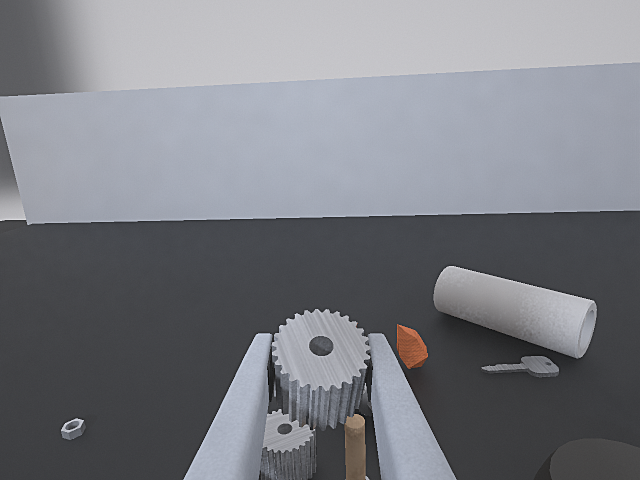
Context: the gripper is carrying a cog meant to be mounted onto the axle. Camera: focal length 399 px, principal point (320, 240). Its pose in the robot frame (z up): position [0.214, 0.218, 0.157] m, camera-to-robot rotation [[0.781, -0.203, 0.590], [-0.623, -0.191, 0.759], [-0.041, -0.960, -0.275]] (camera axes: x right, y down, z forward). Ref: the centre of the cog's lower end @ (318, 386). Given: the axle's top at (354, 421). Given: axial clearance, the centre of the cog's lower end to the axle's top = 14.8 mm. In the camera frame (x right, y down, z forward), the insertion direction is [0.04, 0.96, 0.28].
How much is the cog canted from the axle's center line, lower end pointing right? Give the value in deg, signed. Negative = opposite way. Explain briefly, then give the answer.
Lower end at (318, 386)
20 mm back along its center line: (321, 348)
If it were straight, that would be at (315, 331)
The difference has a component of 5.9 px right
At about 3.35 px/mm, that's 5.9 / 3.35 = 1.8 mm
Its rear end leans asin(1.8 / 20) = 5° that way, so its lower end points left
Answer: -5
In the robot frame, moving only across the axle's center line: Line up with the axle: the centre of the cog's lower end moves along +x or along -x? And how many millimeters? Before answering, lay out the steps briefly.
Move right ≈ 11.5 mm, along [0.77, -0.64, 0.00]
Move farther from the camera ≈ 1.6 mm, along [0.64, 0.77, 0.00]
x: 11.5 × 0.77 + 1.6 × 0.64 = 9.9 mm
Answer: 9.9 mm +x
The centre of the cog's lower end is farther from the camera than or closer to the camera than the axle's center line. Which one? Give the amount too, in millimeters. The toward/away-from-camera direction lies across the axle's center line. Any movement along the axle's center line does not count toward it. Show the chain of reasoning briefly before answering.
Lower end at (318, 386), axle at (354, 421)
Gap along the axis ≈ 14.8 mm
Pushed straight on, it lands at (320, 425)
Its miss has a component of 3.5 px closer to the camera
Scale that way ≈ 2.16 px/mm
Offset = 3.5 / 2.16 = 1.6 mm
Answer: 1.6 mm closer
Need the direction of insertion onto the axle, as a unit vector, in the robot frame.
[0.00, 0.00, -1.00]
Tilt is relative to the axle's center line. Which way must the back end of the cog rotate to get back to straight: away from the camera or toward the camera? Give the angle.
Away from the camera, 22°
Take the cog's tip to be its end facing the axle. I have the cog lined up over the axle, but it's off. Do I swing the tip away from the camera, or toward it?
Toward the camera.
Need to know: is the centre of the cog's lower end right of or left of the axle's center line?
left
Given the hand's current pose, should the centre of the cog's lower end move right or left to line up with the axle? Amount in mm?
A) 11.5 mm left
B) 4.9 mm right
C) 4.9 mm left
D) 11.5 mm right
D
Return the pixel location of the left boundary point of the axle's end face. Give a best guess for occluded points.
(344, 421)
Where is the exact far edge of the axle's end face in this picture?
(354, 413)
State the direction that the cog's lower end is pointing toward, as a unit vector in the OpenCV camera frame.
[-0.04, 0.79, 0.61]
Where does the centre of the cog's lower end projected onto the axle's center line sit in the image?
(353, 383)
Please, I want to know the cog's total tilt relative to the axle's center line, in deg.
22
